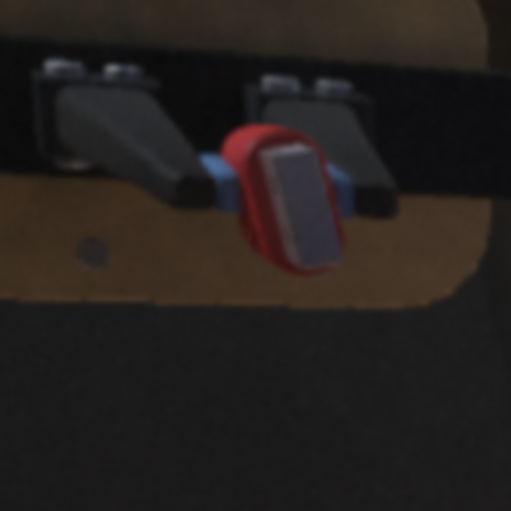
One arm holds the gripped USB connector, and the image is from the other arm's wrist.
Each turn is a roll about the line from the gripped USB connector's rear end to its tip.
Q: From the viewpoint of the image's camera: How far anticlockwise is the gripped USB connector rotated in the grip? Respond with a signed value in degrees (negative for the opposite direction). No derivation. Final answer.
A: 12
